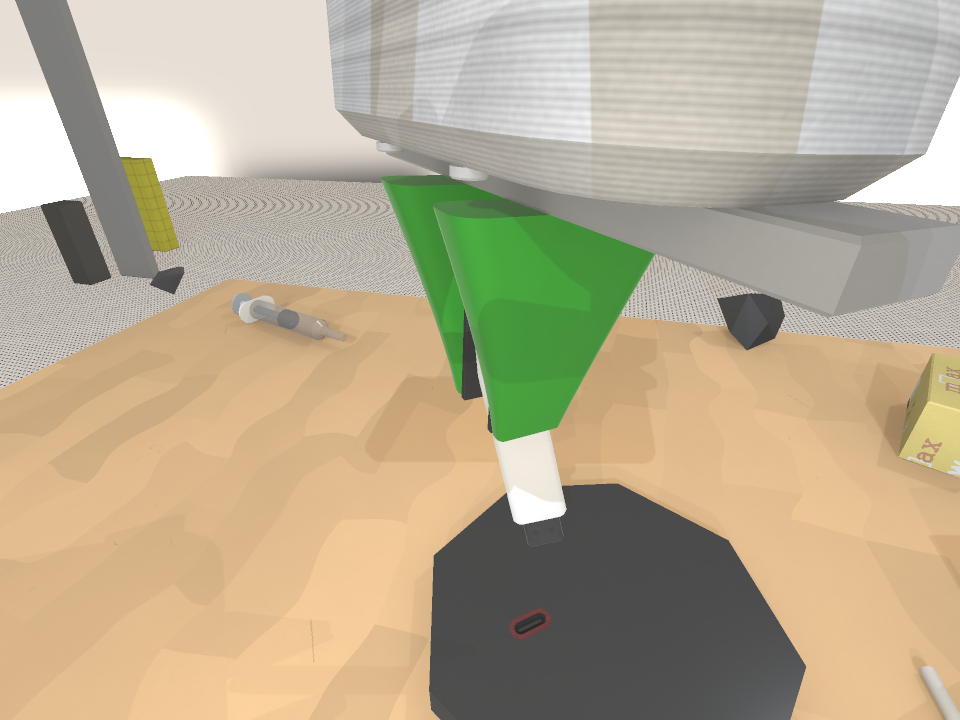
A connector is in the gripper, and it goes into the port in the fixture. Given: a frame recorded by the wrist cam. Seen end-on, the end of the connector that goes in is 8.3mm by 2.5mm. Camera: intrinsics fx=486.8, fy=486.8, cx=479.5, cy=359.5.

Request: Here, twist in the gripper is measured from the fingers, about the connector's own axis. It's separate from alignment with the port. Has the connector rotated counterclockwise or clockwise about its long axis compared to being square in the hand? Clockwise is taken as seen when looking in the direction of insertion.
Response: Clockwise
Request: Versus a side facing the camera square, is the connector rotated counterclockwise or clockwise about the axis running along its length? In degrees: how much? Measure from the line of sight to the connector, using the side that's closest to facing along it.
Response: 0°
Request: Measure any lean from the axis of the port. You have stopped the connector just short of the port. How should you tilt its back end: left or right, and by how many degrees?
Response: Right, 15°
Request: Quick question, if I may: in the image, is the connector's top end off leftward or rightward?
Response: It is off 15° leftward.
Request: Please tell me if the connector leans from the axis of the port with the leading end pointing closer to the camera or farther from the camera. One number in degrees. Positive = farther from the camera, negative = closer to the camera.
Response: -14
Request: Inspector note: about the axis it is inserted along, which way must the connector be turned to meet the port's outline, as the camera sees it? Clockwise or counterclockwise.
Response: counterclockwise
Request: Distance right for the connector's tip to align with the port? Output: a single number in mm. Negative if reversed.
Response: -2
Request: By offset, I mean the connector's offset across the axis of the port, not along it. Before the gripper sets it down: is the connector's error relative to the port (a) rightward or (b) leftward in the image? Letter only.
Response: a
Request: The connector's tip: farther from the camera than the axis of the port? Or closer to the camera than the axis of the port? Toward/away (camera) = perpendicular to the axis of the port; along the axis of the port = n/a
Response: Farther
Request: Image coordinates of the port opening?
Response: (530, 623)
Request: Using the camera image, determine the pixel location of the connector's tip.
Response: (545, 541)
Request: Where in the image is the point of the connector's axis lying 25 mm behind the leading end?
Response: (522, 440)
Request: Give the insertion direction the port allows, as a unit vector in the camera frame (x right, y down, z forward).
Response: [0.01, 0.87, 0.49]
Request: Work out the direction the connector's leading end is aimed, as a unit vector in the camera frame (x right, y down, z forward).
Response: [0.23, 0.95, 0.22]
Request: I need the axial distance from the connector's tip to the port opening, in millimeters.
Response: 29 mm
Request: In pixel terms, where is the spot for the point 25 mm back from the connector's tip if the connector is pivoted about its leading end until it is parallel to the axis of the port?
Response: (553, 455)
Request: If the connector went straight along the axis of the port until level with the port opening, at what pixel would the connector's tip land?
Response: (539, 619)
